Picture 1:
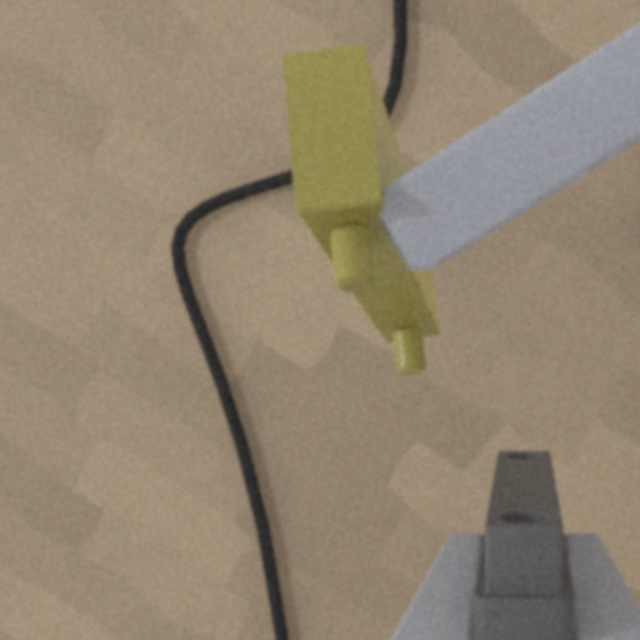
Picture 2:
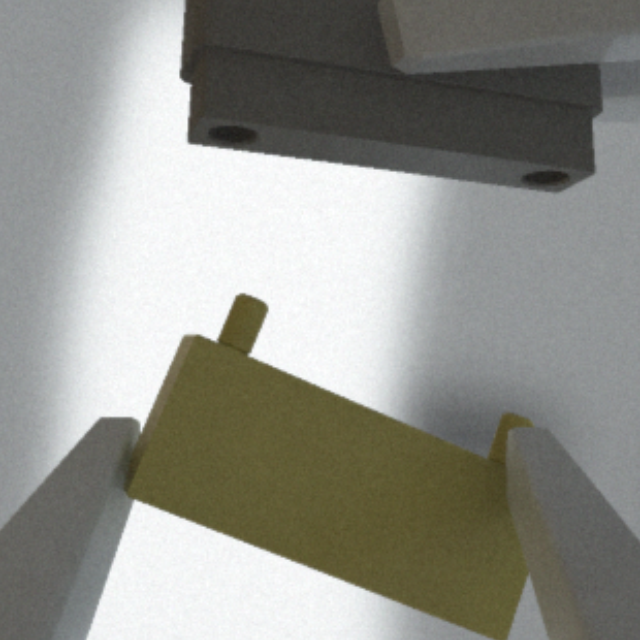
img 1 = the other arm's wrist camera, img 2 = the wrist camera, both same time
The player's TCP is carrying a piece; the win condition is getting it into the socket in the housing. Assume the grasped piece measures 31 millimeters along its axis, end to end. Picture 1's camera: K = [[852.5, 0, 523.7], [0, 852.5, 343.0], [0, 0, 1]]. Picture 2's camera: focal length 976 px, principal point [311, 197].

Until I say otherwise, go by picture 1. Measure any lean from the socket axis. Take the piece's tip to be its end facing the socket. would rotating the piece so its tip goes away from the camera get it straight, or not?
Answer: yes
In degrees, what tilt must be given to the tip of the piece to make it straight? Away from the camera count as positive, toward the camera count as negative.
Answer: +19°
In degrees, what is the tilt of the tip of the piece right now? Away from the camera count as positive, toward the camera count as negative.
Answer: -19°
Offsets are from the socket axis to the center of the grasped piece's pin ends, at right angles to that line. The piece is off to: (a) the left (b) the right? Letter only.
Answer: a
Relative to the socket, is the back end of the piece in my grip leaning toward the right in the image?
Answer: No
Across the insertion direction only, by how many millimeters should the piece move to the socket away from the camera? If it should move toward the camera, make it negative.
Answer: +6 mm
